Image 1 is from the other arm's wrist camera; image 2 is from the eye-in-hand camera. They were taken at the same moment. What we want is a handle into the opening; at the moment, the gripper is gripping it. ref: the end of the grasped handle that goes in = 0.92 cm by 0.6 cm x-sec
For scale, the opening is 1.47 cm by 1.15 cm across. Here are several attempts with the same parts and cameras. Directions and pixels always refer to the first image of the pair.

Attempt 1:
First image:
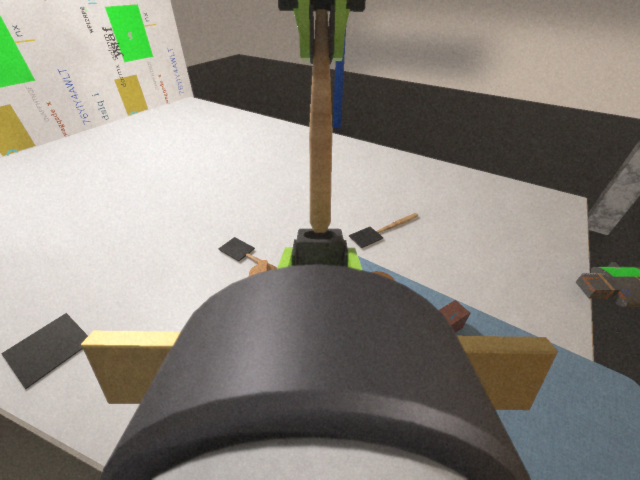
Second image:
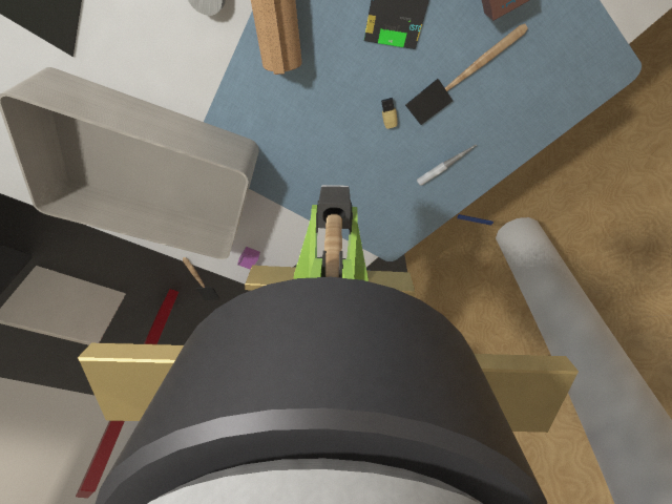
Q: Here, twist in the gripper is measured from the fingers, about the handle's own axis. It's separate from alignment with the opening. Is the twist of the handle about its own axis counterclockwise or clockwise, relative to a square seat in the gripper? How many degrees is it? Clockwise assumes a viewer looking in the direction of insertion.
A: 0°
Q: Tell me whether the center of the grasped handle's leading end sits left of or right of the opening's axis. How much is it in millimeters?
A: 0.0 mm
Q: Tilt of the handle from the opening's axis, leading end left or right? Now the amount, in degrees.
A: 0°
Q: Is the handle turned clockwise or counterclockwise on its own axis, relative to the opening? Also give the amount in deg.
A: 0°
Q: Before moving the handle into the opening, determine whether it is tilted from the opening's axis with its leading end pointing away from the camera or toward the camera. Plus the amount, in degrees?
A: 0°
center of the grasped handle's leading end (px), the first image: (320, 231)

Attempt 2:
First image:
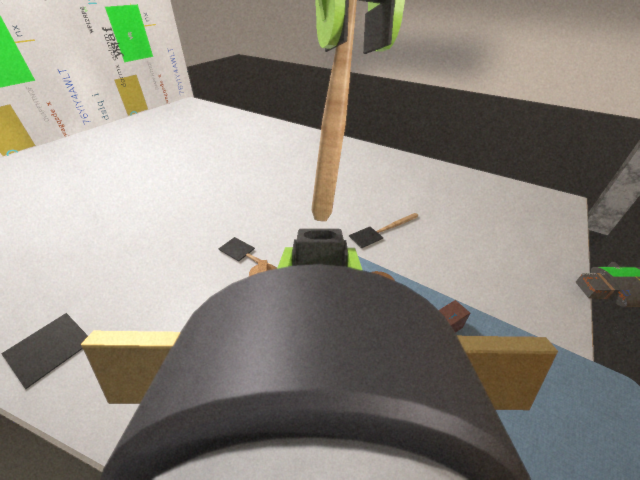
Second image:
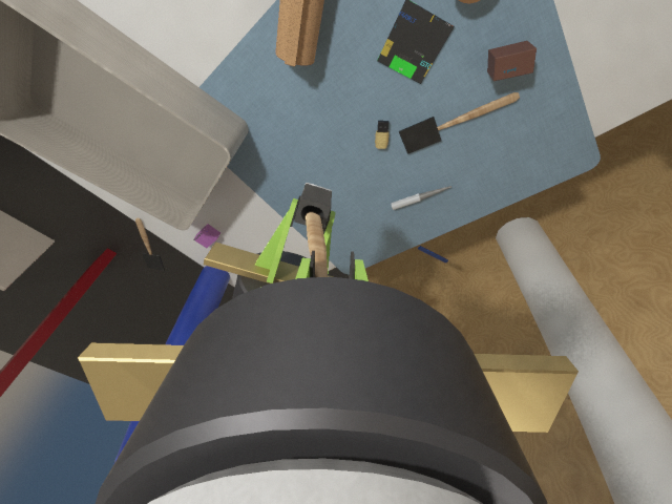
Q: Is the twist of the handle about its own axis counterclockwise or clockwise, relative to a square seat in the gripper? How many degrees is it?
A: 19° clockwise
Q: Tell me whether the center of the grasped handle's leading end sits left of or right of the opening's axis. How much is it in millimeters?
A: 0.1 mm right
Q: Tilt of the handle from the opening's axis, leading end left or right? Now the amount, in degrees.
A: 7° left
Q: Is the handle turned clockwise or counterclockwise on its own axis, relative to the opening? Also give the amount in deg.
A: 3° clockwise
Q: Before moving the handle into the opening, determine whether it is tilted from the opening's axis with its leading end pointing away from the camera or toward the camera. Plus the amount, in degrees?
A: 0°
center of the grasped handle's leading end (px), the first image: (320, 220)

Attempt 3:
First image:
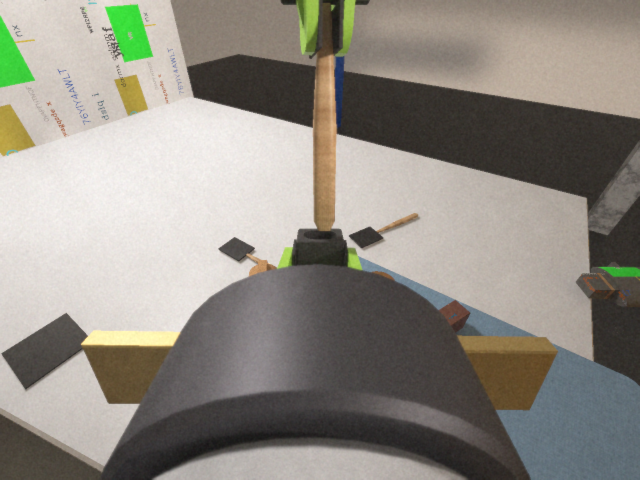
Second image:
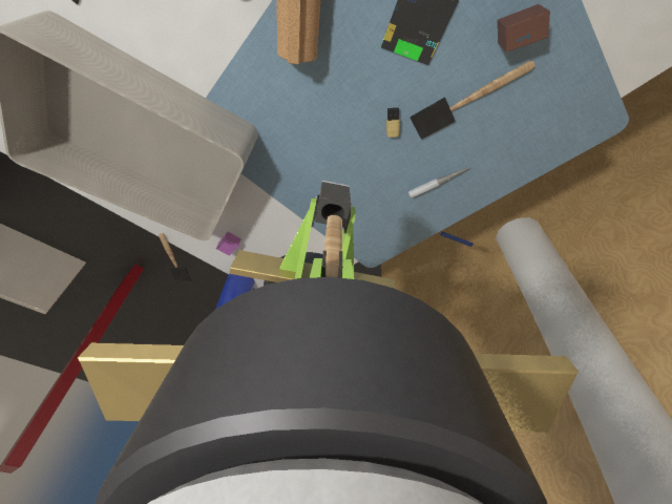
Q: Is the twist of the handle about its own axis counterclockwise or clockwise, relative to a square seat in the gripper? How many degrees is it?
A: 9° clockwise
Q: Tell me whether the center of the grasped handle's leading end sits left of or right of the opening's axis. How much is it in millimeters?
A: 1.8 mm right
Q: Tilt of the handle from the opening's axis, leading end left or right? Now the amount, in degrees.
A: 0°
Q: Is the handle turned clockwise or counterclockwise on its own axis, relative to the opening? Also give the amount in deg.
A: 0°
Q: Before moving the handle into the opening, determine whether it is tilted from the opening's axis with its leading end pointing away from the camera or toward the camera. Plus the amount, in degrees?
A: 0°
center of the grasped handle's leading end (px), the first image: (324, 229)

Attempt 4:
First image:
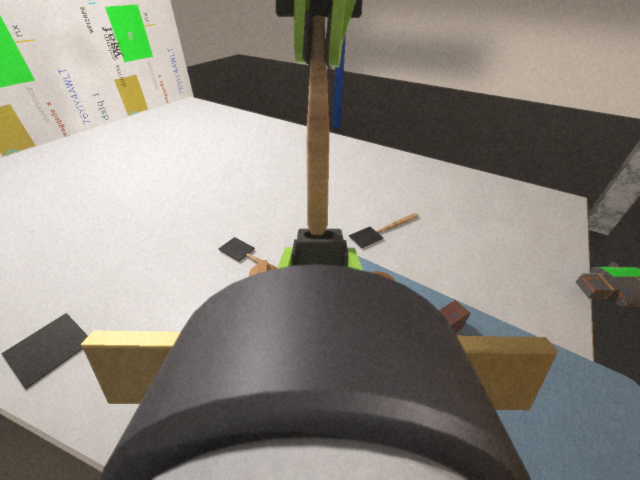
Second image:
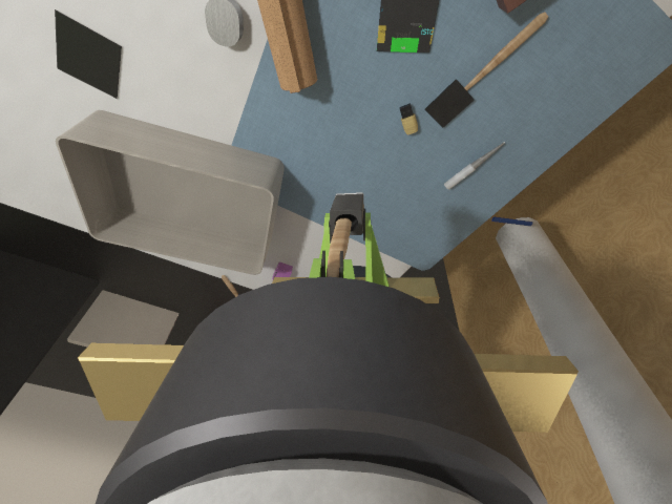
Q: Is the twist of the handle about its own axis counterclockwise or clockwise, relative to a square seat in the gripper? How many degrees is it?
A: 6° counterclockwise
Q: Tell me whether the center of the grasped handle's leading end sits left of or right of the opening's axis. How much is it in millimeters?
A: 1.2 mm left
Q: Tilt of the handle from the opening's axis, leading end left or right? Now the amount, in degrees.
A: 0°
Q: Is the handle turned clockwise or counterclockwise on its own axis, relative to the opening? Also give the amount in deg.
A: 0°
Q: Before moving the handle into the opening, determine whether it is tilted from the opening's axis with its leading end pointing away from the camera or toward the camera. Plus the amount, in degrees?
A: 0°
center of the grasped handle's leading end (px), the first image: (317, 233)

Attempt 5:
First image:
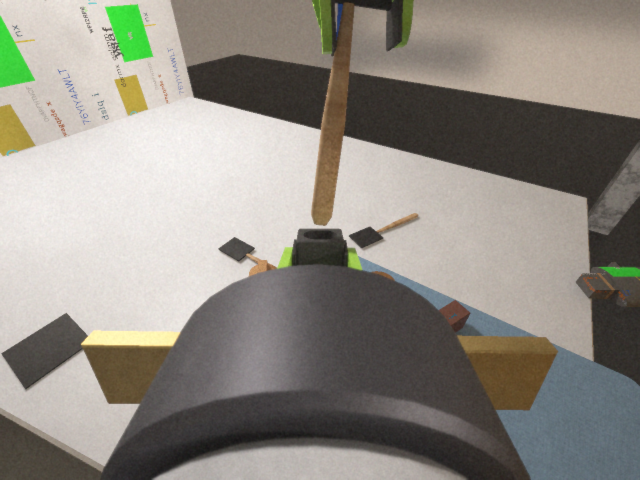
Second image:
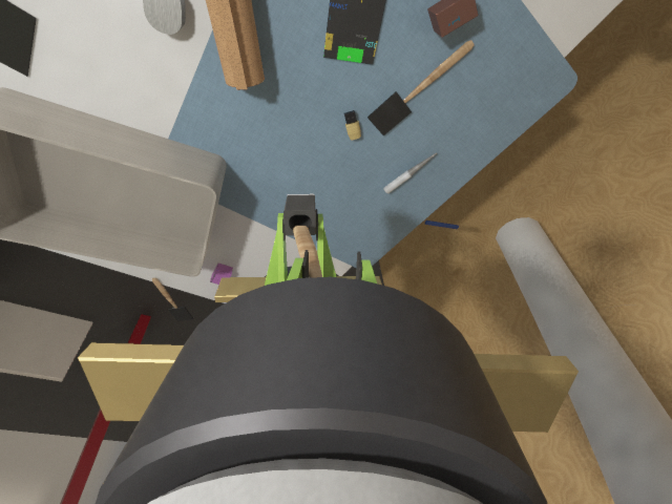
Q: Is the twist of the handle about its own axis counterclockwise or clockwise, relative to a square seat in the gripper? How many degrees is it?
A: 1° counterclockwise
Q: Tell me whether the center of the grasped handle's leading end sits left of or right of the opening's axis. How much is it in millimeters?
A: 0.0 mm
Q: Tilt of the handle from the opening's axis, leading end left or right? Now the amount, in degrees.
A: 7° left
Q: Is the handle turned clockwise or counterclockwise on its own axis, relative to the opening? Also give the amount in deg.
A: 1° clockwise
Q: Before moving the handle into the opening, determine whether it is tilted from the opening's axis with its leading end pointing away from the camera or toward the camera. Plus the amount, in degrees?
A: 4° toward
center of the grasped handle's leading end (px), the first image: (320, 224)

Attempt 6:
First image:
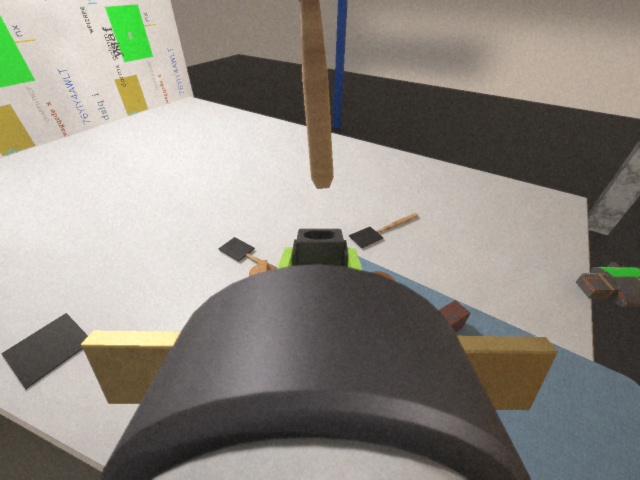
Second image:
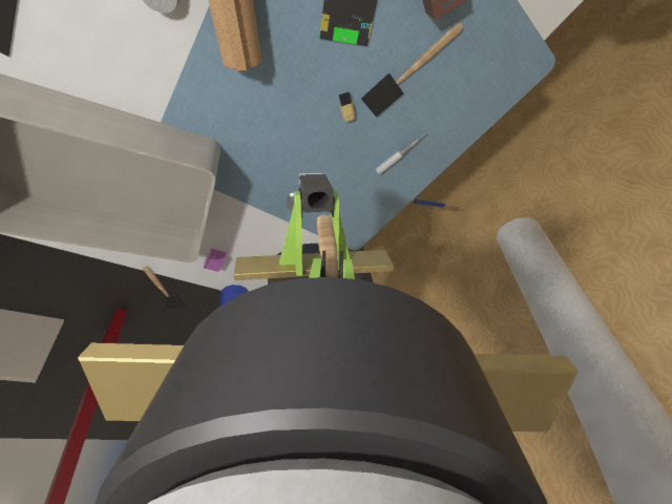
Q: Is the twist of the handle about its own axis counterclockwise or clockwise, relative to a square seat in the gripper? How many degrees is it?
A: 0°
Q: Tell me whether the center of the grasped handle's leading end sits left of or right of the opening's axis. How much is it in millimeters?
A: 1.1 mm right
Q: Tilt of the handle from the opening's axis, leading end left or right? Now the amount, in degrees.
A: 5° right
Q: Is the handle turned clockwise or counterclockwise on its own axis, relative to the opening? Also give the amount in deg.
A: 1° clockwise
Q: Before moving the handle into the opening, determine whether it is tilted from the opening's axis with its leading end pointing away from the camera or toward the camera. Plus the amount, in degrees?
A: 0°
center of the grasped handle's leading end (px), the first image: (323, 187)
